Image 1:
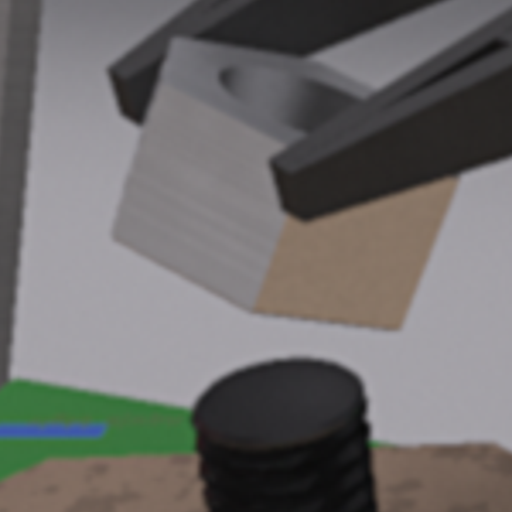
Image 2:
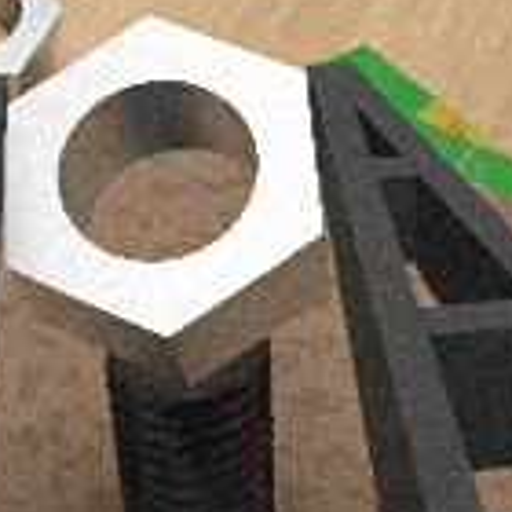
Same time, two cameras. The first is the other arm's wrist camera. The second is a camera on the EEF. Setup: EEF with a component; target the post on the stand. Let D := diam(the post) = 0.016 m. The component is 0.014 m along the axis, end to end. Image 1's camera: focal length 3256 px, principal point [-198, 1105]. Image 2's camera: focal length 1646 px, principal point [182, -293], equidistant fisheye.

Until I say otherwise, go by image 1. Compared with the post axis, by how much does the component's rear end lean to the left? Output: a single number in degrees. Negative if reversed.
-27

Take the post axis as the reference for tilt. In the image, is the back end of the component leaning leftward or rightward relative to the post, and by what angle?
Rightward, 27°

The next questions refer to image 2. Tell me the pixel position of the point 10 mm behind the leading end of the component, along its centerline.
[163, 186]

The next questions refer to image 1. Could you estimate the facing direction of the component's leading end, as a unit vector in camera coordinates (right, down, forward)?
[-0.26, 0.79, 0.55]

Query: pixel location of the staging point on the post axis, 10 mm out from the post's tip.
[264, 292]

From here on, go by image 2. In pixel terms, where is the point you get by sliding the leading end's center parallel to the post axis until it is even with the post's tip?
[188, 337]

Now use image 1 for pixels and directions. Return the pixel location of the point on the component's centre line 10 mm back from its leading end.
[298, 147]

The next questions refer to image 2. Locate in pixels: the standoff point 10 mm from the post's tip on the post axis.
[180, 258]

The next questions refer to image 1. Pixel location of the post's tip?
[277, 396]

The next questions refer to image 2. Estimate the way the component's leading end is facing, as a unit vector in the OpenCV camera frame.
[0.14, 0.66, 0.74]

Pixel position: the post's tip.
[186, 337]

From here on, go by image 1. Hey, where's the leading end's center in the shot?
[258, 259]

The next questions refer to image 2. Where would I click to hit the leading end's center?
[180, 232]

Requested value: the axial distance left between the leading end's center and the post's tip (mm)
13.0

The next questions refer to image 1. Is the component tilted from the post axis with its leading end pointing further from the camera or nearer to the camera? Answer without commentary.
Nearer

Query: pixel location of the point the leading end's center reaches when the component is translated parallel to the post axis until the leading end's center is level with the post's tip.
[275, 395]

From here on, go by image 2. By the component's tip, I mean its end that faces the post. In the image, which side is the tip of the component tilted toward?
Right
